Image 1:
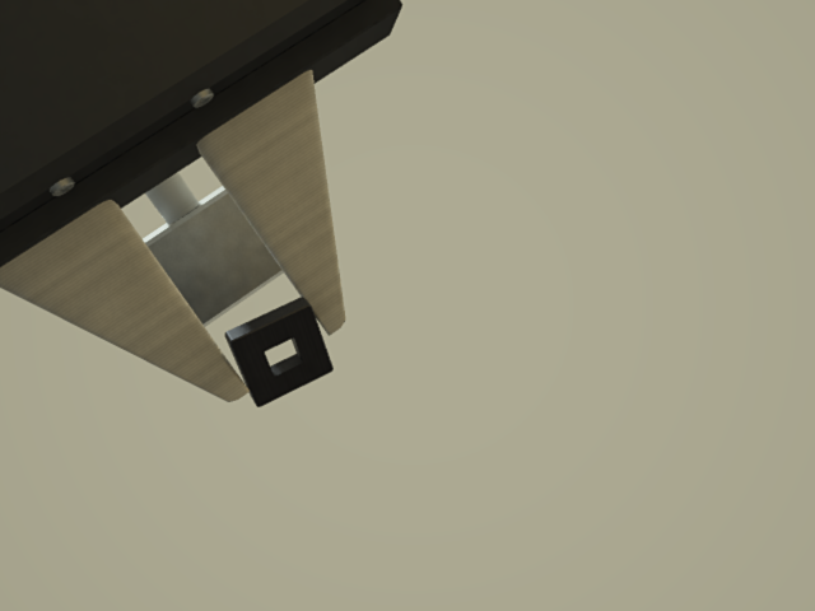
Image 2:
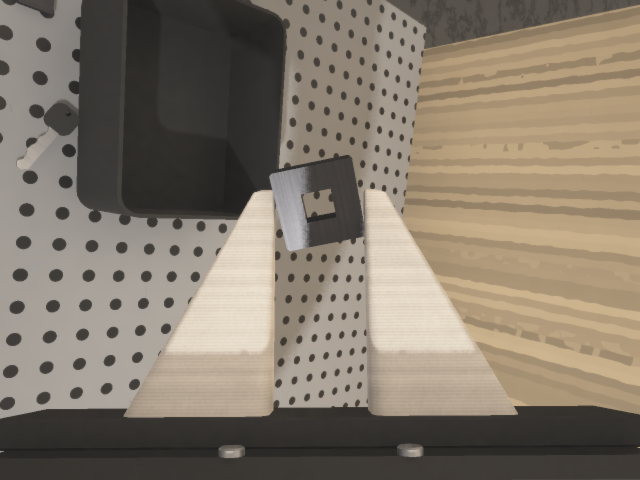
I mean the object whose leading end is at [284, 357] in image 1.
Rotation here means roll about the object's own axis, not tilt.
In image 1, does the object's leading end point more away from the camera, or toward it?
Toward
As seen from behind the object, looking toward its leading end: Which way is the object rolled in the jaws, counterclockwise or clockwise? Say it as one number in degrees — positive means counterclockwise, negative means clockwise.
11
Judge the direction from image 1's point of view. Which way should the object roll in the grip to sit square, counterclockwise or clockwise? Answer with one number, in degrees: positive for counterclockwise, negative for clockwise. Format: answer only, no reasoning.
11
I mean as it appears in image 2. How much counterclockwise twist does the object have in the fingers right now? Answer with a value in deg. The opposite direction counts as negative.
11
